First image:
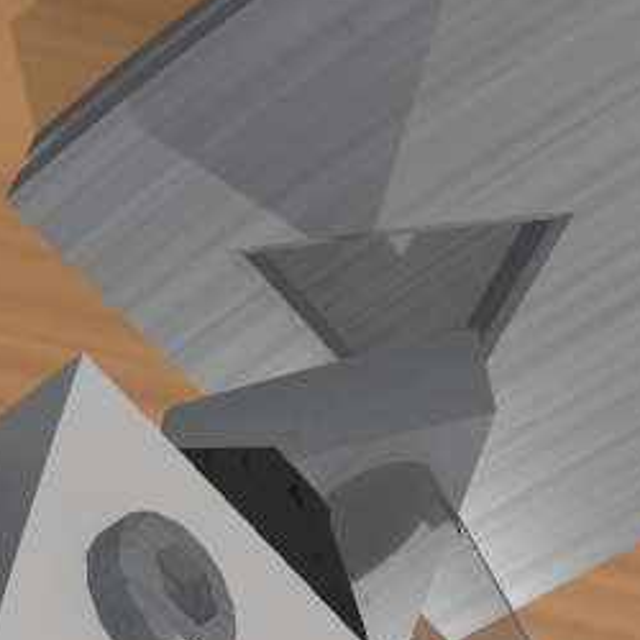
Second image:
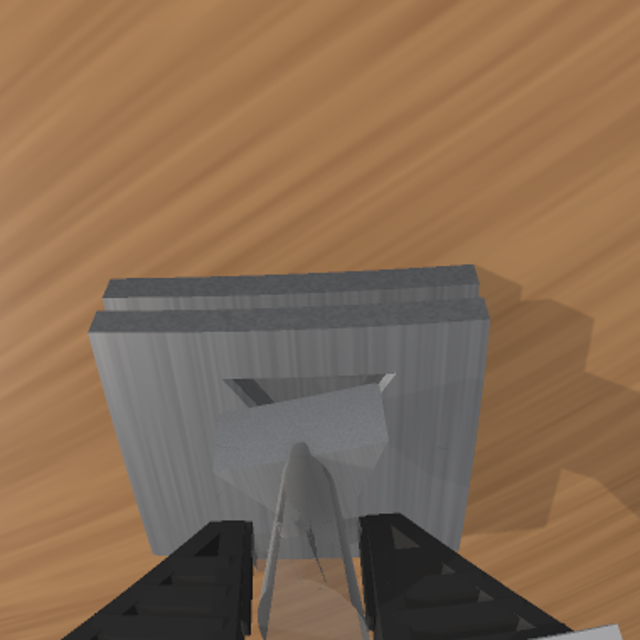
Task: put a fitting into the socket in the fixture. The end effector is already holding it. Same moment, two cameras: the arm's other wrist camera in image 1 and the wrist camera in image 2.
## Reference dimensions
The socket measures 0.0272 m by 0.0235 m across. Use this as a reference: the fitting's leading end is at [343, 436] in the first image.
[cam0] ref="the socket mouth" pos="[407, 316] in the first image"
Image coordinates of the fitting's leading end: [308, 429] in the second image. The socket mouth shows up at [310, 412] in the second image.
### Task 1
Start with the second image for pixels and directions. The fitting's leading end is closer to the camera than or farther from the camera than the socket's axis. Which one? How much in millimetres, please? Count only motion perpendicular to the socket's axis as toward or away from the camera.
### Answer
closer, 8.0 mm
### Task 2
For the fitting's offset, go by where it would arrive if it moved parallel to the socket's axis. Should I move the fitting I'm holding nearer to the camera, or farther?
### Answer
I should move it farther.
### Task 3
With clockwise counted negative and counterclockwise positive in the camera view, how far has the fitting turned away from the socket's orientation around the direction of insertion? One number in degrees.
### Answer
+10°
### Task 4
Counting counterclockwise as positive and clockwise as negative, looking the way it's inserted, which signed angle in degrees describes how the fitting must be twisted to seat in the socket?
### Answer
-10°
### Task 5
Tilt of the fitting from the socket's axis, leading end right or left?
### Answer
left
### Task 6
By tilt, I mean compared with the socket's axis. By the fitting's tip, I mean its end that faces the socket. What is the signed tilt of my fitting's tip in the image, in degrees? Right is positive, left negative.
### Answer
-3°
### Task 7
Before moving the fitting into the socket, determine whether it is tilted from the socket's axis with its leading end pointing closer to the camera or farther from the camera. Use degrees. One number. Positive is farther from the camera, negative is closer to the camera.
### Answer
1
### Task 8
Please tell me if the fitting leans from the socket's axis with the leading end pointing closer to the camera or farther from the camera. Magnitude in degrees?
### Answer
farther, 1°
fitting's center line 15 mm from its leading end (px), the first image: [346, 548]
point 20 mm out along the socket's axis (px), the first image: [437, 444]
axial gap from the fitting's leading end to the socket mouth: 12.0 mm
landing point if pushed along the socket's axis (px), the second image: [309, 380]
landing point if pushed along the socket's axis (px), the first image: [334, 362]
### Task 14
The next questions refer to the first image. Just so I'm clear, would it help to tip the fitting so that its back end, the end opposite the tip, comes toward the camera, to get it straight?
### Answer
No
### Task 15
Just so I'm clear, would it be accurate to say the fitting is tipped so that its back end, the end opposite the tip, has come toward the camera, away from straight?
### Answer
Yes
